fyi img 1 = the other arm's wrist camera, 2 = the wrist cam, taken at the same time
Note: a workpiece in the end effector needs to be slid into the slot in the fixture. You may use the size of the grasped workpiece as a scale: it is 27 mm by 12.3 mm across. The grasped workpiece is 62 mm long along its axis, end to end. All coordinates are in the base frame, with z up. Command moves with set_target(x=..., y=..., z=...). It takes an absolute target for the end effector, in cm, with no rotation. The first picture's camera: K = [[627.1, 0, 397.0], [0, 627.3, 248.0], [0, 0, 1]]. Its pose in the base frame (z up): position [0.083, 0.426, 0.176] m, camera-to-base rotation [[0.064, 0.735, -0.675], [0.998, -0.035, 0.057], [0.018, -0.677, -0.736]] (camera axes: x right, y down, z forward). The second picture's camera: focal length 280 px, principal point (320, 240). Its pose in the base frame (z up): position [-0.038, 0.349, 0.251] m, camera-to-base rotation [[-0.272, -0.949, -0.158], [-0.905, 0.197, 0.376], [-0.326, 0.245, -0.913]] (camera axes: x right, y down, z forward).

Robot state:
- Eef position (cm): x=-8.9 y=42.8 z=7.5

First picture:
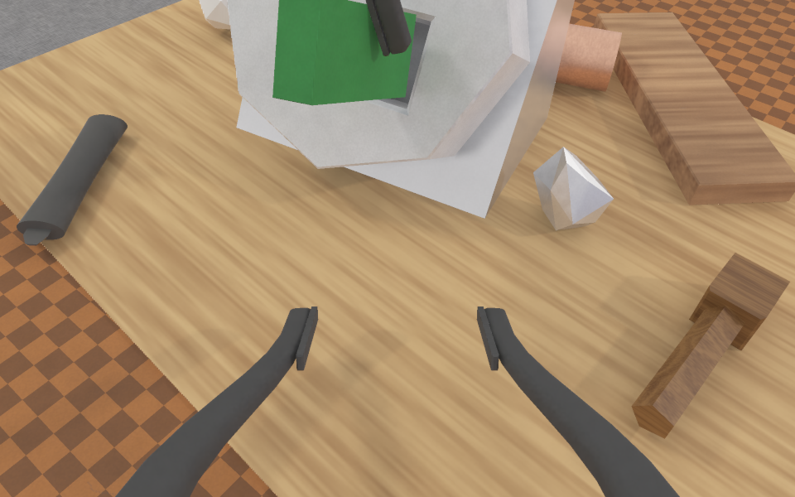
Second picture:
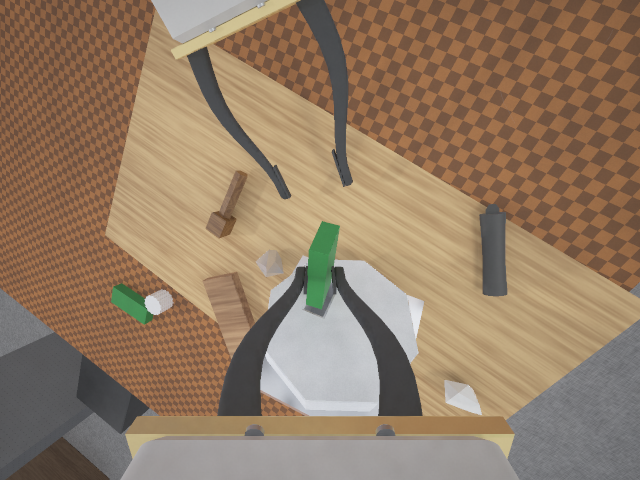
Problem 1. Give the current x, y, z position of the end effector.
x=-8.9 y=42.8 z=7.5
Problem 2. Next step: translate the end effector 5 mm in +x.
set_target(x=-8.4, y=42.8, z=7.5)
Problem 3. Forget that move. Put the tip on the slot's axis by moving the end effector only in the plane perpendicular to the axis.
set_target(x=-8.9, y=42.6, z=7.4)
